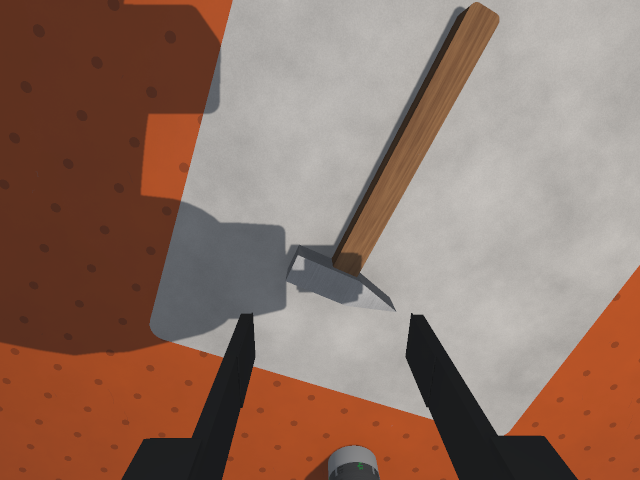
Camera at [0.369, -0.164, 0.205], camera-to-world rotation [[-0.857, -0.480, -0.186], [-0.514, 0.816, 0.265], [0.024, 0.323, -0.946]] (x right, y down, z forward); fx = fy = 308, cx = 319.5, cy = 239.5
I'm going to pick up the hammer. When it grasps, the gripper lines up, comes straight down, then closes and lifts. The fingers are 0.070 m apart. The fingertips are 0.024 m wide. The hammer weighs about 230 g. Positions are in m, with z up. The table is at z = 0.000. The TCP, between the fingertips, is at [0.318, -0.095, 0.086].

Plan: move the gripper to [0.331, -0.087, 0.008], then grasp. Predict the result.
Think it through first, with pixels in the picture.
Open fingertips: [251, 265] and [352, 265]
Their height above the table: 0.008 m
Way in: a finger hits the hammer at [354, 289].
Answer: A finger hits the hammer on the way in.
